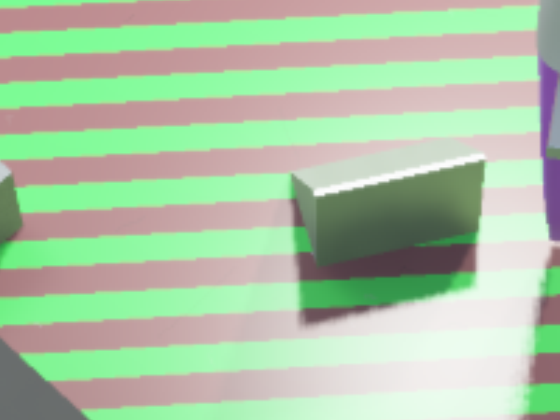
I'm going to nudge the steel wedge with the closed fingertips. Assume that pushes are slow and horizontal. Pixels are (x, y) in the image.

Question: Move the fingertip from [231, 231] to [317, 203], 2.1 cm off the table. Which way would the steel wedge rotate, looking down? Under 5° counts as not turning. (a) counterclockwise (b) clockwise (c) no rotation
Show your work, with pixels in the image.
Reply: In the image, it goes mostly right.
The center of mass is at [389, 191]. Projected to the push's height, it's at [389, 181].
The push's line passes through the center of mass.
Pushing right, through the center of mass, slides it with almost no turn.
Answer: c
